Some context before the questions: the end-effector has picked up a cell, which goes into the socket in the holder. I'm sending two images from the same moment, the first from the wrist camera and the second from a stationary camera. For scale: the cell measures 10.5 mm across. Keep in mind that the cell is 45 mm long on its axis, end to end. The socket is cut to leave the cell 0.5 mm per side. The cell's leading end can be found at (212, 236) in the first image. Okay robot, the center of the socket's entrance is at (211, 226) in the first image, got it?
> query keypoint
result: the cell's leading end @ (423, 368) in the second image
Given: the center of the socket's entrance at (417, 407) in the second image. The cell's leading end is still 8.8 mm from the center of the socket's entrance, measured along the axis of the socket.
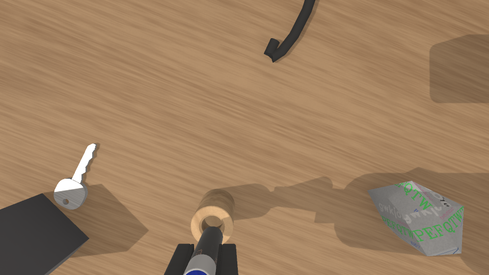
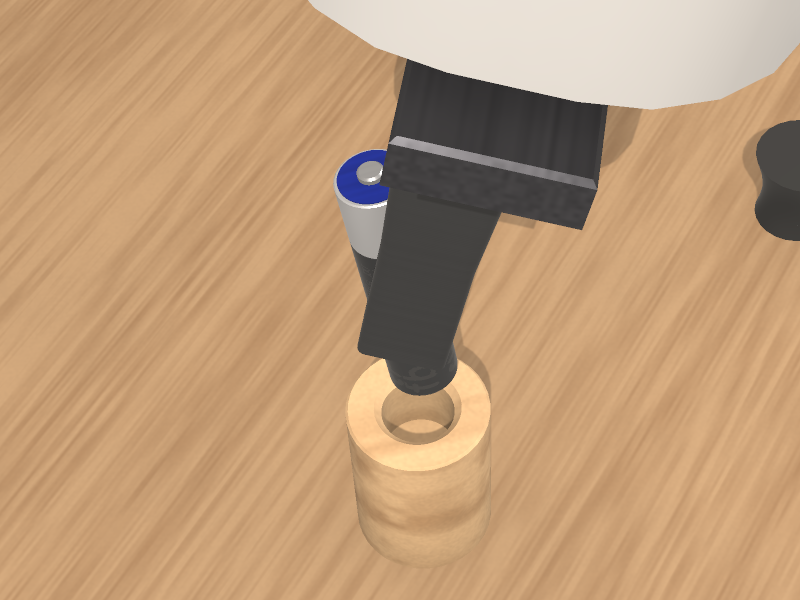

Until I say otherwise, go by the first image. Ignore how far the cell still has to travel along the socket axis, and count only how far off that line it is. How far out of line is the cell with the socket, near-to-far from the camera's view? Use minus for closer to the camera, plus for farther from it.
+1 mm
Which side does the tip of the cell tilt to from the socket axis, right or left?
Right
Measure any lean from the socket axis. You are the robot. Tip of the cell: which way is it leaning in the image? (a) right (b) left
a
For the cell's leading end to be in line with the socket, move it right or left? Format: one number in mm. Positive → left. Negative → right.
2
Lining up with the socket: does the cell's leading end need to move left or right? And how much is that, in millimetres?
Left, 2 mm
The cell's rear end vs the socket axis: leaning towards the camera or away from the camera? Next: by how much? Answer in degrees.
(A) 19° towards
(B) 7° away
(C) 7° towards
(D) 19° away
C
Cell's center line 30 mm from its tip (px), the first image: (203, 265)
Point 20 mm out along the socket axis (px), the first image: (206, 246)
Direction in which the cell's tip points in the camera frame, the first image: [0.00, 0.04, 1.00]
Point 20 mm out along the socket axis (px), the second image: (412, 332)
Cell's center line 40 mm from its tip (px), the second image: (376, 196)
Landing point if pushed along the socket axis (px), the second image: (425, 400)
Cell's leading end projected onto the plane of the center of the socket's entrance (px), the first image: (214, 228)
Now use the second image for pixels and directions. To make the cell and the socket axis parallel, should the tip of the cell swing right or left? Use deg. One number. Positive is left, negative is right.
7
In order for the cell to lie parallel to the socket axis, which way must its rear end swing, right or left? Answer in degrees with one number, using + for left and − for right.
-7
